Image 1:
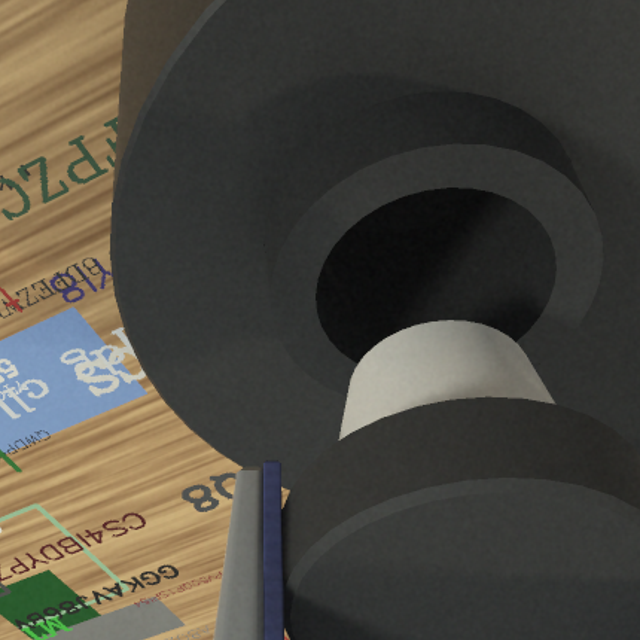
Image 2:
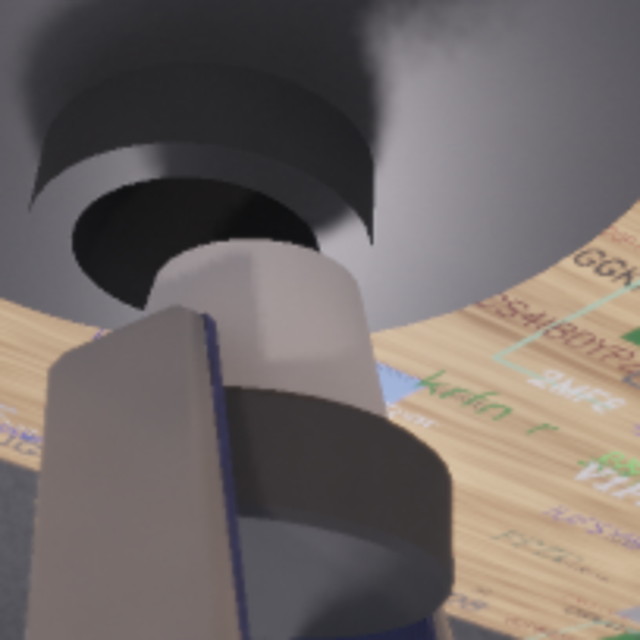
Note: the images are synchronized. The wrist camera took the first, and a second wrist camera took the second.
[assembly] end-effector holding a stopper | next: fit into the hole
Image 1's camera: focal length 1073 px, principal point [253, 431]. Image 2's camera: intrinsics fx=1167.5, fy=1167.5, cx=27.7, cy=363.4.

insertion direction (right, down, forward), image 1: [-0.05, -0.72, 0.69]
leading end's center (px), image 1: [439, 389]
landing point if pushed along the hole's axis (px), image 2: [261, 236]
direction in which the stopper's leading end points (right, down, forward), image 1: [0.00, -0.72, 0.69]
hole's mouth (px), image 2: [193, 256]
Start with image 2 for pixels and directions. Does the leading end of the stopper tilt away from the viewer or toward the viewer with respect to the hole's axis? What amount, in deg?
2.4° toward
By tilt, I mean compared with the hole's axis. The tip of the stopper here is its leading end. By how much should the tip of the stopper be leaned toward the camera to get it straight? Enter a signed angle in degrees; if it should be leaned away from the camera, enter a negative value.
-2.4°
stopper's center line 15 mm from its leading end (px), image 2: [247, 408]
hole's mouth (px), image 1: [435, 290]
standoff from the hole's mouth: 9 mm
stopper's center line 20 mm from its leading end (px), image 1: [459, 503]
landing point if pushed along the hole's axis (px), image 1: [428, 345]
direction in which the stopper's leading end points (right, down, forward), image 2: [0.14, -0.89, 0.44]
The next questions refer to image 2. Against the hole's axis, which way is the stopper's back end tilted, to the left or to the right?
right
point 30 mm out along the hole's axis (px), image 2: [166, 465]
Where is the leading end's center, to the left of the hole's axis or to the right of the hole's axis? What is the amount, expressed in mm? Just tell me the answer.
8 mm right
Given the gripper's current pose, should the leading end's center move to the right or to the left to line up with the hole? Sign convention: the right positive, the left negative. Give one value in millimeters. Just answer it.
-8
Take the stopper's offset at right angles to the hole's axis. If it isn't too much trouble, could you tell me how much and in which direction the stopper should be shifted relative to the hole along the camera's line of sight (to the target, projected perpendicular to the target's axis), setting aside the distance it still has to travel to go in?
6 mm away from the camera
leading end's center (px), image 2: [255, 296]
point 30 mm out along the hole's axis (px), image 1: [479, 455]
